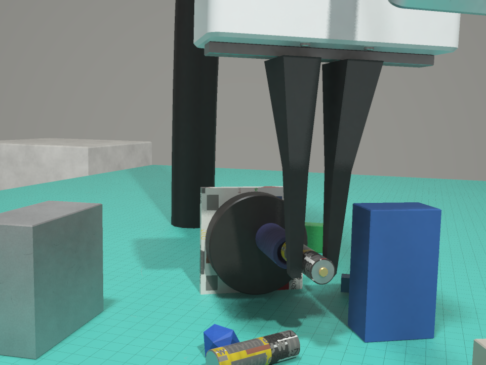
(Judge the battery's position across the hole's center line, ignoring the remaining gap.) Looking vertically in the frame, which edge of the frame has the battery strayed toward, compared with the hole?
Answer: The top edge
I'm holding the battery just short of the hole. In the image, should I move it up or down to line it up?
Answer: down
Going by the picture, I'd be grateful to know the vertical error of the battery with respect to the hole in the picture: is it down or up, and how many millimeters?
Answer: Up, 2.5 mm
